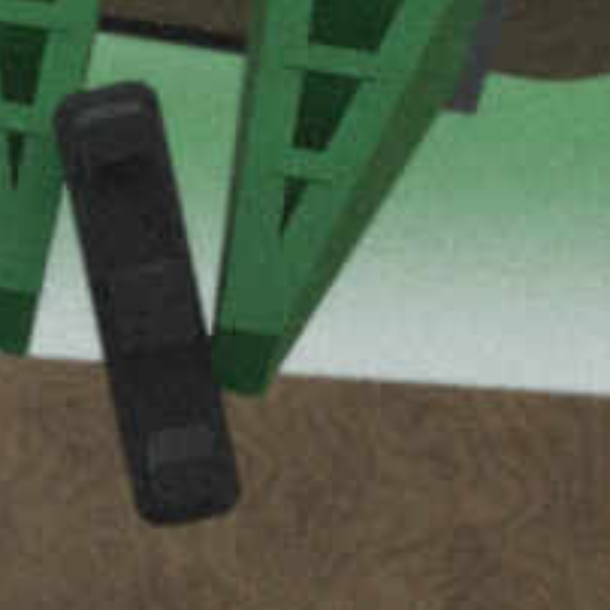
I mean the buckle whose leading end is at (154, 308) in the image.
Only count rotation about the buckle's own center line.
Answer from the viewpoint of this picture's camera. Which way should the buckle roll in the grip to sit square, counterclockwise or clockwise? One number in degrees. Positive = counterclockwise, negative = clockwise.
-23
